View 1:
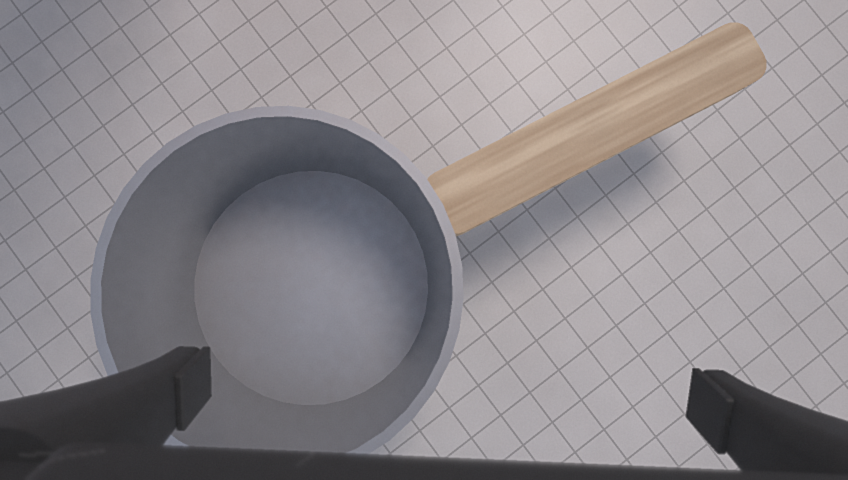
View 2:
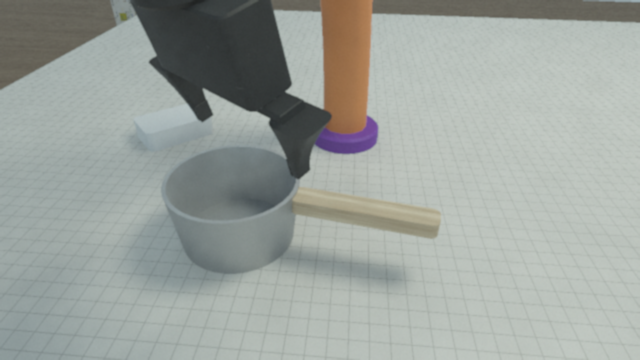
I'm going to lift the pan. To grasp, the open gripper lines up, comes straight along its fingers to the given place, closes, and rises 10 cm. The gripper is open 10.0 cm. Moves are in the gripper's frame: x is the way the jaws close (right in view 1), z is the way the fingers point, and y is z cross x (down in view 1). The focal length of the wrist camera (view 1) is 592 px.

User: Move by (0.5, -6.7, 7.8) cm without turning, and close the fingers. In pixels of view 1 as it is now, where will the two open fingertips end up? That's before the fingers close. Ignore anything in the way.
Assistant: (308, 71) and (624, 85)

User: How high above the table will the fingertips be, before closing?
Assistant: 7.1 cm

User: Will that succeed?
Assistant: No

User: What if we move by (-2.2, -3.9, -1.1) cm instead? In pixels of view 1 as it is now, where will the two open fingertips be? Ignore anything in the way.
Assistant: (58, 187) and (621, 212)
